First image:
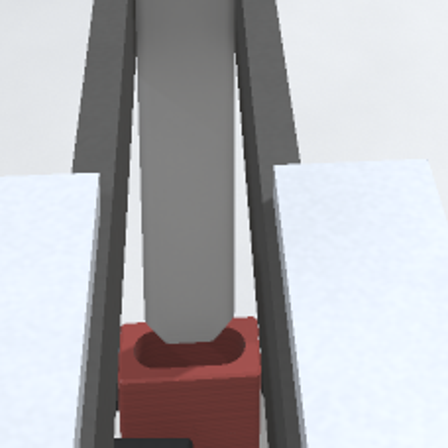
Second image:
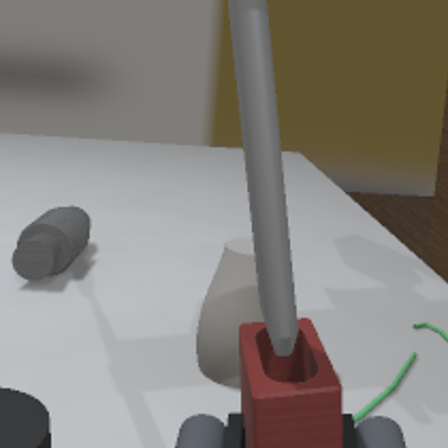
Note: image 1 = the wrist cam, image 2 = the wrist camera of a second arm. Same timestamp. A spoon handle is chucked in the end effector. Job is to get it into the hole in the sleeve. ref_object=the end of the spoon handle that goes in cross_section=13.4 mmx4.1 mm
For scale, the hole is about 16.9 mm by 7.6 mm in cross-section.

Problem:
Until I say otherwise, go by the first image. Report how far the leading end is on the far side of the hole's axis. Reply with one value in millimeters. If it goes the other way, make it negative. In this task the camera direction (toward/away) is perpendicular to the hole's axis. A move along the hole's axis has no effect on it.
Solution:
1
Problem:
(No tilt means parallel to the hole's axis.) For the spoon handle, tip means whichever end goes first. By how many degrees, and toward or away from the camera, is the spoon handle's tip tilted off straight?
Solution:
4 degrees, toward the camera.
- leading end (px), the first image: [189, 336]
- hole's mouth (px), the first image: [189, 347]
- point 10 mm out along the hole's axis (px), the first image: [189, 297]
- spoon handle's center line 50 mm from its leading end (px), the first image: [185, 47]
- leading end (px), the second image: [280, 342]
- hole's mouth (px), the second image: [285, 351]
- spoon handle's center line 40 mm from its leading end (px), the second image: [252, 63]
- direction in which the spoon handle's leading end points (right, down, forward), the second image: [0.09, 0.98, 0.15]
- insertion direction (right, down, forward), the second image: [0.02, 0.99, 0.14]
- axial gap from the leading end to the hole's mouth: 1 mm
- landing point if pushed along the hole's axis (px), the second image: [280, 351]
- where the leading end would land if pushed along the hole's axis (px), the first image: [189, 344]
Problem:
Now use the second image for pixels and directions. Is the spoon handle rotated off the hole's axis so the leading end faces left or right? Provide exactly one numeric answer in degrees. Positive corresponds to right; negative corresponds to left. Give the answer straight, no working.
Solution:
4
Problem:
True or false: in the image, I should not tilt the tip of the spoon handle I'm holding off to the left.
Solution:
False
